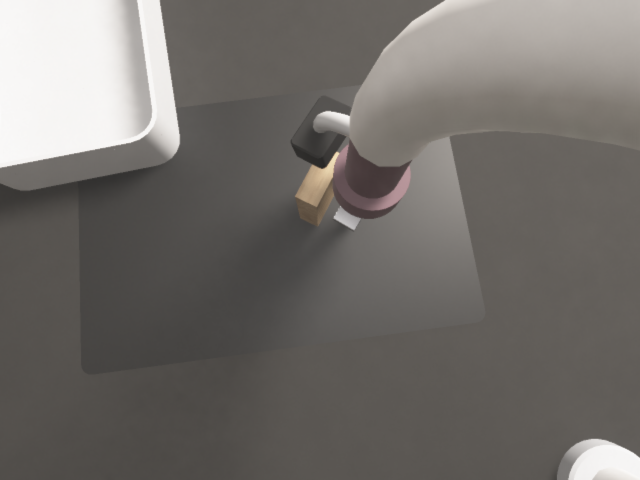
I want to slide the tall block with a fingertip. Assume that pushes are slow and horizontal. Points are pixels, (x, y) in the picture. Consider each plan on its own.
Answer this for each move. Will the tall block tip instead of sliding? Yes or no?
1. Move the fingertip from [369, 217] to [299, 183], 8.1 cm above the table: Yes
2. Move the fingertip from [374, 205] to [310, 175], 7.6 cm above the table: Yes
